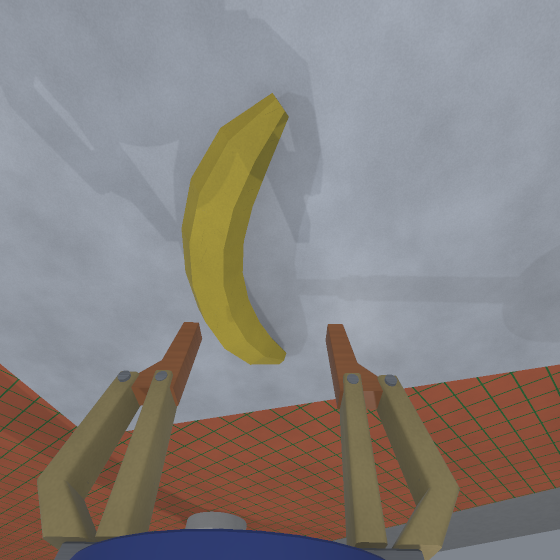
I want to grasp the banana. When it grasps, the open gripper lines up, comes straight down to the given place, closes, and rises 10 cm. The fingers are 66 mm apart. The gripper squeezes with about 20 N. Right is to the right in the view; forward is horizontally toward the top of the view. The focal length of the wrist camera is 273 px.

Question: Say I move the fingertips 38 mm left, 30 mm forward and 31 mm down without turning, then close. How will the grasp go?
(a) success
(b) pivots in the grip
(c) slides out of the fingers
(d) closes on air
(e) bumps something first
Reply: a

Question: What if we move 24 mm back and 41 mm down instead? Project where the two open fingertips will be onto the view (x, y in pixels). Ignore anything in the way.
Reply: (221, 315) and (315, 317)

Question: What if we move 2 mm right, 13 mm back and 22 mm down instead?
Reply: (217, 322) and (323, 323)

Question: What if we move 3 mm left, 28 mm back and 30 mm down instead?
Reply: (213, 330) and (311, 332)

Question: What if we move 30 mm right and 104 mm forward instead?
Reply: (242, 91) and (450, 91)
